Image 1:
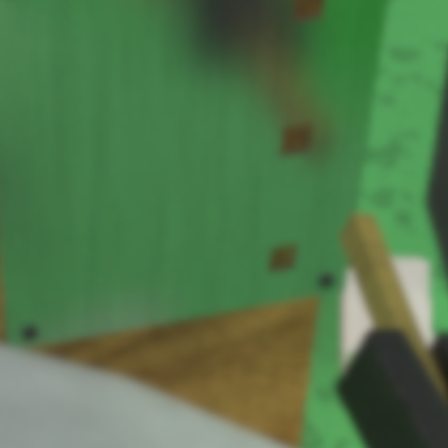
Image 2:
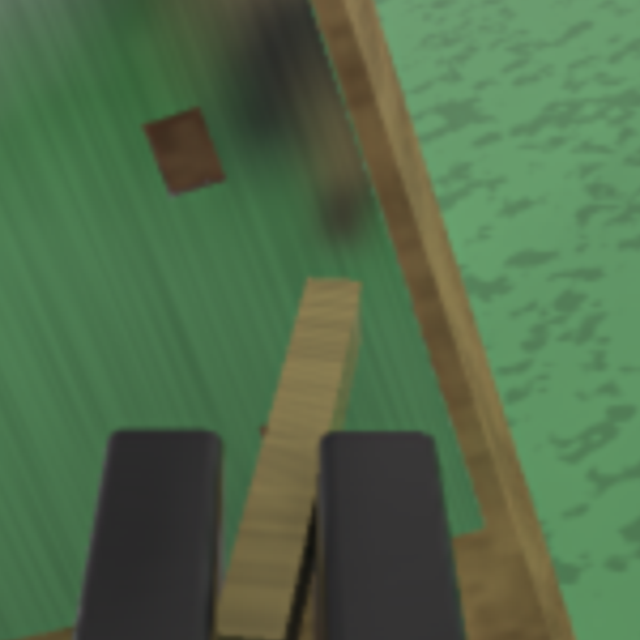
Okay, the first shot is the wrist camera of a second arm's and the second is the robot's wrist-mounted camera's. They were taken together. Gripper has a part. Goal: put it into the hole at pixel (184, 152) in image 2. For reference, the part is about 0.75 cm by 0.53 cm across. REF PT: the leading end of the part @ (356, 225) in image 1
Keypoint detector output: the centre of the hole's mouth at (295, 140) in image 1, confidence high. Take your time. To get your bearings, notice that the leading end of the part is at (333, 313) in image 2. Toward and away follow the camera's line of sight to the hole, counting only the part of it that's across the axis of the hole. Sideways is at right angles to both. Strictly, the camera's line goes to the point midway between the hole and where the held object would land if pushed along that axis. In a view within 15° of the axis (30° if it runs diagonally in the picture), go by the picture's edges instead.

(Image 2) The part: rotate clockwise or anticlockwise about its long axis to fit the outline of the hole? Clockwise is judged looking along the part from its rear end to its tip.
Anticlockwise
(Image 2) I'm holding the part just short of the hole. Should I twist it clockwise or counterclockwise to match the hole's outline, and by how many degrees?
Counterclockwise, 19 degrees.
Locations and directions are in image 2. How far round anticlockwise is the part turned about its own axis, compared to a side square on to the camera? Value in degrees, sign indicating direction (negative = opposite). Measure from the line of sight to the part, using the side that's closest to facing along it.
11
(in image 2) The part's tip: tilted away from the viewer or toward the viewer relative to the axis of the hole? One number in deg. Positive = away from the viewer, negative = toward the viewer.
-2
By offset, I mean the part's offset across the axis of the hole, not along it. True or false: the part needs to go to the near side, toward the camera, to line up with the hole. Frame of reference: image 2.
True
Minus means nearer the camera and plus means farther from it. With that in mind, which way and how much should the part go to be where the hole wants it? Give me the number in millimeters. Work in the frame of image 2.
-9.0 mm
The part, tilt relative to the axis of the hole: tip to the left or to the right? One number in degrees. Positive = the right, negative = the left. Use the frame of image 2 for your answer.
4
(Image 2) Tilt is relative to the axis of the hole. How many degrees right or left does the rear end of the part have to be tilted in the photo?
4° right.
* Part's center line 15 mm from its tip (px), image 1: (375, 275)
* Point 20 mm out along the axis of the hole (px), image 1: (324, 202)
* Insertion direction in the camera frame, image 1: [-0.22, -0.65, 0.73]
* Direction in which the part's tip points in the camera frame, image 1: [-0.15, -0.66, 0.74]
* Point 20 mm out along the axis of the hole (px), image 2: (161, 228)
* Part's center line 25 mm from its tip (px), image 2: (302, 442)
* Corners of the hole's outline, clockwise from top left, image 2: (141, 124), (199, 106), (226, 180), (169, 198)
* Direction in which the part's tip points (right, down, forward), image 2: [0.22, -0.53, 0.82]
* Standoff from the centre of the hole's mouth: 12.7 mm
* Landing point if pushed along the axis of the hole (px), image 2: (338, 261)
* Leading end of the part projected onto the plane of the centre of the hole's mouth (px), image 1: (337, 186)
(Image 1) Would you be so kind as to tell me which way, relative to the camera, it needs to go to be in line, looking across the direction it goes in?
Toward the camera
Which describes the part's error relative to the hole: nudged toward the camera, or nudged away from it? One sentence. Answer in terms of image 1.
It's nudged away from the camera.
